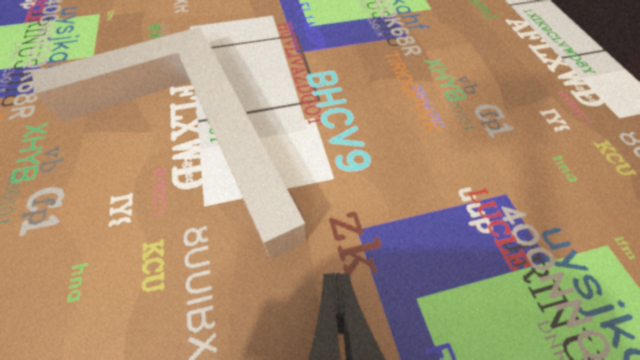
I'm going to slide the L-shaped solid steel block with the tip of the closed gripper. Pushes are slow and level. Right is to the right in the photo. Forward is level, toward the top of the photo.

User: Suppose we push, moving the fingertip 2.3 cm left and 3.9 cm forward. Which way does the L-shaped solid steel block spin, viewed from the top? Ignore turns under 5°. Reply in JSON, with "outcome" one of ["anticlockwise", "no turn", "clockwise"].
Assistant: {"outcome": "no turn"}

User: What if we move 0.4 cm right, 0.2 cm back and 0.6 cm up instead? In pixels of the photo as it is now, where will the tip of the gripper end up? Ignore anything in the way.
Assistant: (344, 283)
